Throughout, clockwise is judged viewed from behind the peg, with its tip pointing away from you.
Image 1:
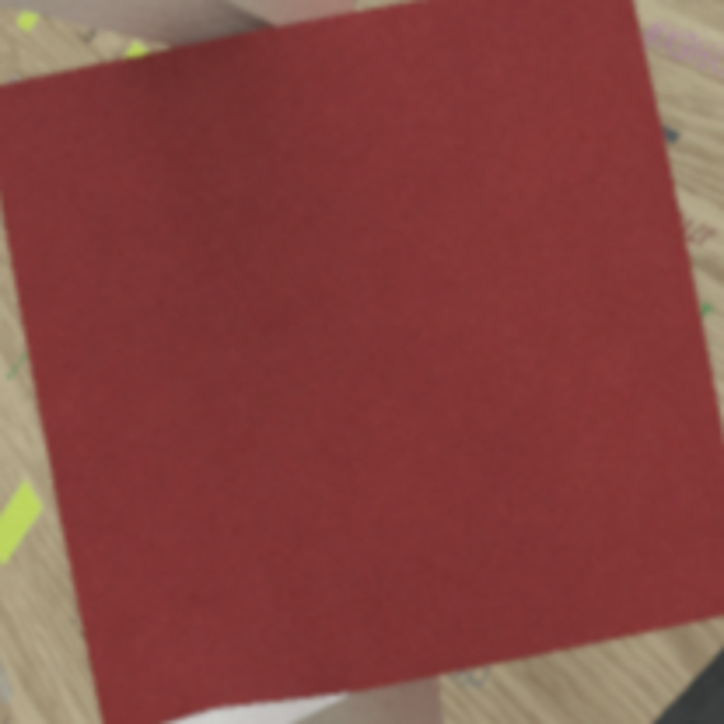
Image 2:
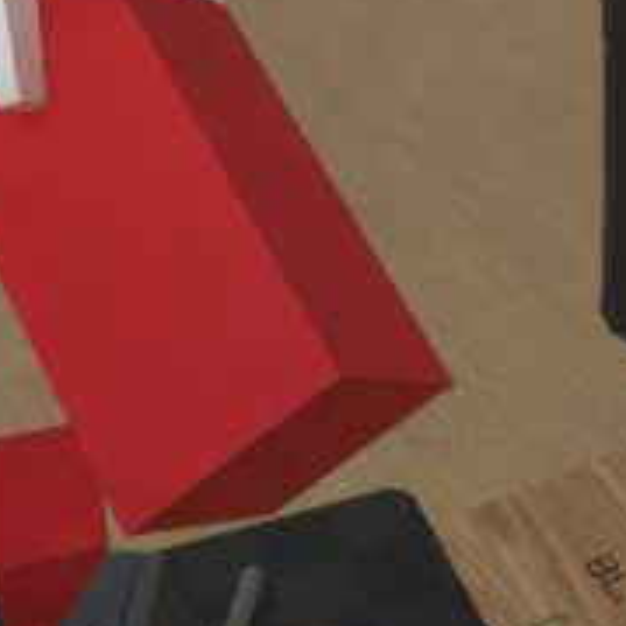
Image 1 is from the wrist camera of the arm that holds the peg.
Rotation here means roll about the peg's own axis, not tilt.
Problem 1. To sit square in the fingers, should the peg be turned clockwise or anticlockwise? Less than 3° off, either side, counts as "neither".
clockwise
